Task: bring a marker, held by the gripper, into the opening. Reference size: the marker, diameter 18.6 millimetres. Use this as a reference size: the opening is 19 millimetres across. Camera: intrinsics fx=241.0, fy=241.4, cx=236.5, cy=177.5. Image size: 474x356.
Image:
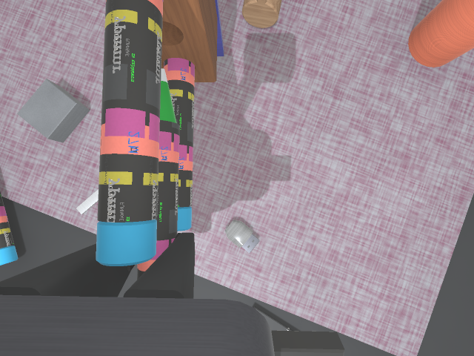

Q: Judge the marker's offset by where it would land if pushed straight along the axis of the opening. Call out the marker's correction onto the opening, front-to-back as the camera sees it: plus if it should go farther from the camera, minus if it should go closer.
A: -9 mm

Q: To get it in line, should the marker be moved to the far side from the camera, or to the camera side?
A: To the camera side, 9 mm.
